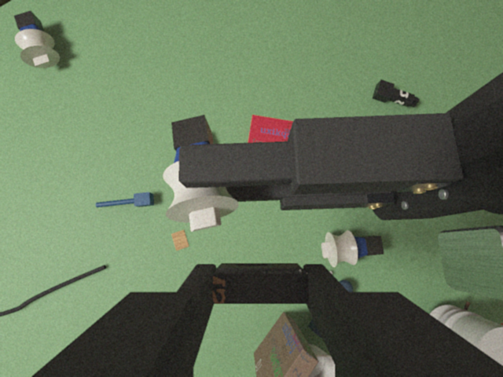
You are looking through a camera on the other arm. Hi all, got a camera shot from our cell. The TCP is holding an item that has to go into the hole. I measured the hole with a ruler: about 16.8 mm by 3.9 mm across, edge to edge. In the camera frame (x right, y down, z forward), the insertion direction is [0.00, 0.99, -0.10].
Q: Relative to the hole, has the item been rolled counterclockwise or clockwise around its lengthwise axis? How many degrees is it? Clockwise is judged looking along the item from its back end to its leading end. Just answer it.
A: 5 deg clockwise

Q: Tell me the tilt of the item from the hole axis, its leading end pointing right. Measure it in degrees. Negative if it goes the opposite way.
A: 10

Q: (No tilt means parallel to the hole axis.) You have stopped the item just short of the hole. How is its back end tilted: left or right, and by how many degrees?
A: Left, 10°

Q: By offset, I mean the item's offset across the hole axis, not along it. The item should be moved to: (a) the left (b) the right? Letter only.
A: b

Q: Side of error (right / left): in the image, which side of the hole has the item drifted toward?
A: Left

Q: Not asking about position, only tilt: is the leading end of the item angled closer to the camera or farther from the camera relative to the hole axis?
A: Closer

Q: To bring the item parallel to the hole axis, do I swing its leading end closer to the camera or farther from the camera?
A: Farther

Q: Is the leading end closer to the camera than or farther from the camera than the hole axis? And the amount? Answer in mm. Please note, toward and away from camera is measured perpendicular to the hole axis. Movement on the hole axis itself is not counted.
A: Can't tell exactly from this view: probably between 9.0 mm closer and 2.0 mm farther. A closer look or another angle would help.

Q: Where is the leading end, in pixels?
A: (205, 227)

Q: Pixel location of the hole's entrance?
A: (252, 264)

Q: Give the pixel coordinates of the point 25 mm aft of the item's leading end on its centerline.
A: (199, 184)

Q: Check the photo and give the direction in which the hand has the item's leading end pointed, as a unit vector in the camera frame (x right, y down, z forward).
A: [0.19, 0.90, -0.39]

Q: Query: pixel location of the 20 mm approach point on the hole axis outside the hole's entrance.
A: (252, 226)

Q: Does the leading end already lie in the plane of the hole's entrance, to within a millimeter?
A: No

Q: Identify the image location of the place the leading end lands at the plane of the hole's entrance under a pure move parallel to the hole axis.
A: (204, 266)

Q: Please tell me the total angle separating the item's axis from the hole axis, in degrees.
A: 21
